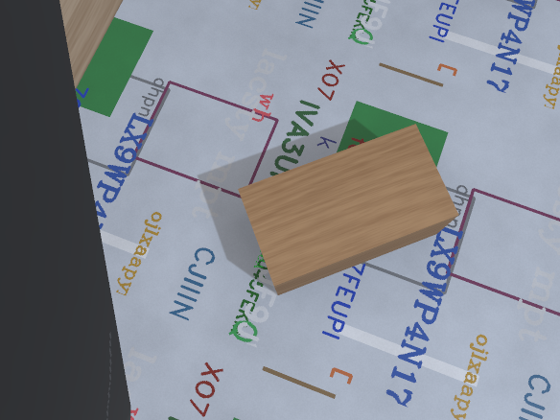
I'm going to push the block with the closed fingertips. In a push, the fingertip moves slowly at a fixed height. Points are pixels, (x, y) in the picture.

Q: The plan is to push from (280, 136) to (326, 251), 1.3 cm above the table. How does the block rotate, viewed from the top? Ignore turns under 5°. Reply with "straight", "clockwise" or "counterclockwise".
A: counterclockwise
